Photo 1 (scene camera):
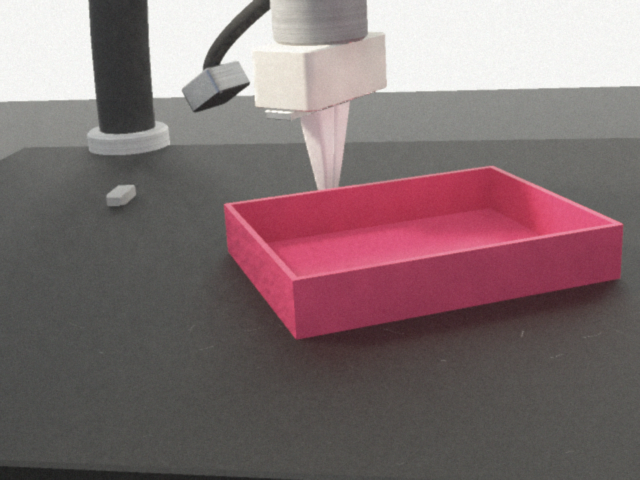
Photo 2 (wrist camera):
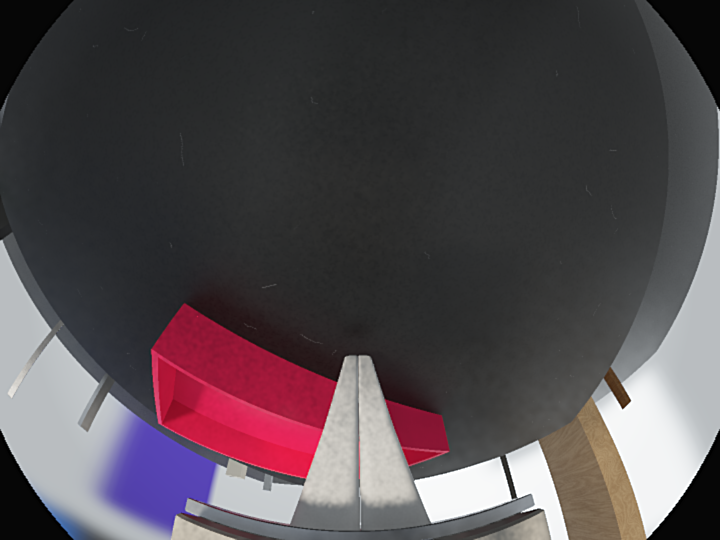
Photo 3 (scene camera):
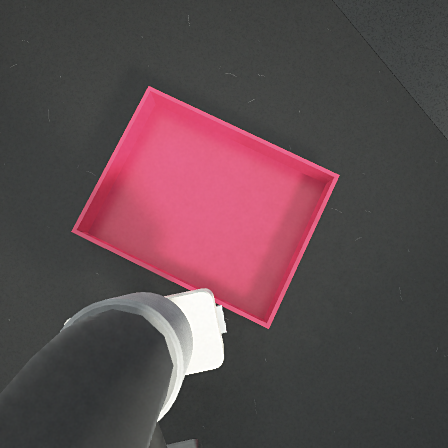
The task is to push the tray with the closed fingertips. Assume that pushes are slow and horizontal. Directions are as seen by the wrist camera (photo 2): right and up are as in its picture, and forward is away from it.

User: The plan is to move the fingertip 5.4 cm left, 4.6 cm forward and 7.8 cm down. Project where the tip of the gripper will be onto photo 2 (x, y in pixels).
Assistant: (291, 421)

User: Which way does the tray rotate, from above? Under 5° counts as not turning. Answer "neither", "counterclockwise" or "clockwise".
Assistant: neither

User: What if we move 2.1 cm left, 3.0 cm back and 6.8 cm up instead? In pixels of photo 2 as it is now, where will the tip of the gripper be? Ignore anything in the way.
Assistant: (301, 209)

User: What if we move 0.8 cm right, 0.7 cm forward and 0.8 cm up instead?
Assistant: (373, 340)
